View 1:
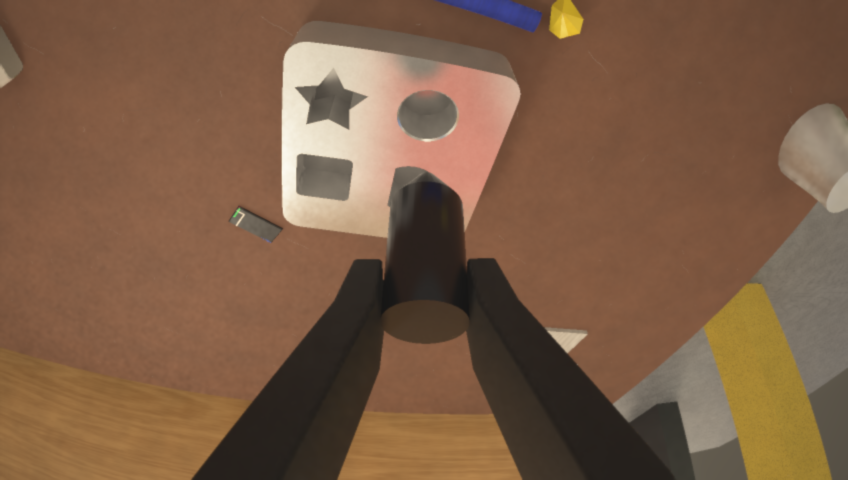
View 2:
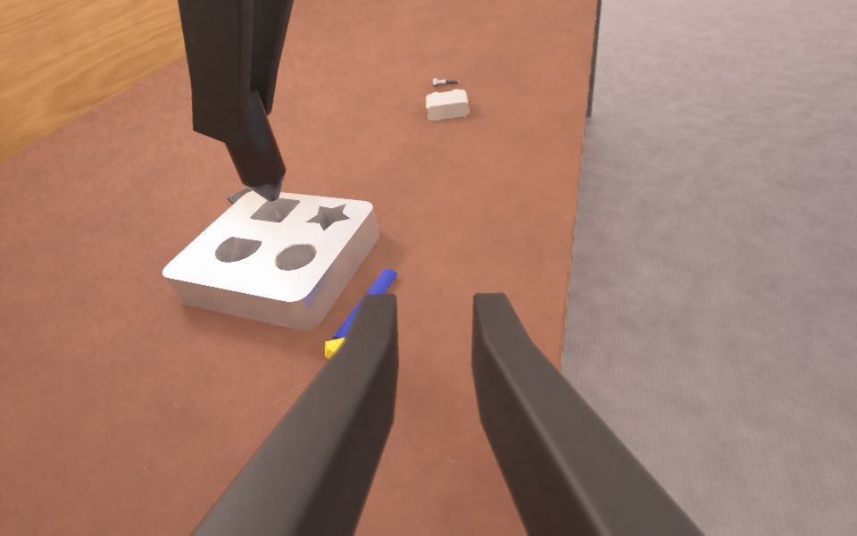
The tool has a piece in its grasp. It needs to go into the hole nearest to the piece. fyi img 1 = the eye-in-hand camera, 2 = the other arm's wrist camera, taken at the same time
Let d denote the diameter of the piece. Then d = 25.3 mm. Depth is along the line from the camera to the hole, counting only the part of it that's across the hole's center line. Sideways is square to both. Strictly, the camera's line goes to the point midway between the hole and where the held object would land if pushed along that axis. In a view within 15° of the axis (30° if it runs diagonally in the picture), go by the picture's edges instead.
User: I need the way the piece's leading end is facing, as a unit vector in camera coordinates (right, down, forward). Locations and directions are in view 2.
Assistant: [0.14, 0.76, 0.64]
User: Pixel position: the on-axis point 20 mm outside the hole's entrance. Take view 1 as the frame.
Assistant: (429, 142)
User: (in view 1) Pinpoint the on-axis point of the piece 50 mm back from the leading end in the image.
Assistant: (425, 292)
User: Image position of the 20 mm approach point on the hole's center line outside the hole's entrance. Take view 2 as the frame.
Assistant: (285, 230)
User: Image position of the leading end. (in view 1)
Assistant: (426, 179)
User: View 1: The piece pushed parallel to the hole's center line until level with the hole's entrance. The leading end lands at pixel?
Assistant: (424, 116)
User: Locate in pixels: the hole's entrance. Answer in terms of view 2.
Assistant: (295, 256)
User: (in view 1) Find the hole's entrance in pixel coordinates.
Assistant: (427, 116)
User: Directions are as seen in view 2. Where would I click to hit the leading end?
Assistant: (273, 198)
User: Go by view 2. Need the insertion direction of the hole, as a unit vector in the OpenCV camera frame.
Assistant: [0.13, 0.74, 0.66]
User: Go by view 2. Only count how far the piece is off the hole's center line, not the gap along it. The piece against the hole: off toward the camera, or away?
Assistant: away
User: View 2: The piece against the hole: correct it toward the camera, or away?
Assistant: toward the camera
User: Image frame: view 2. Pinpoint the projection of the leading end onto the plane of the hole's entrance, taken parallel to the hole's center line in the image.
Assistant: (296, 254)
